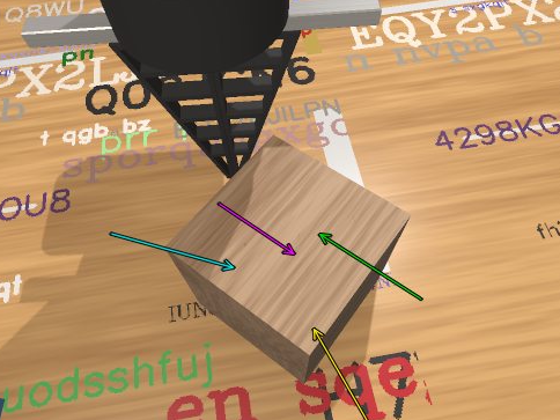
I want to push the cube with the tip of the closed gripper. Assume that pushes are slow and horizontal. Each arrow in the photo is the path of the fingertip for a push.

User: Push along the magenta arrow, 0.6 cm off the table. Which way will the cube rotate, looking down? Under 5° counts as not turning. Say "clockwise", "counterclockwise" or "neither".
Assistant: clockwise
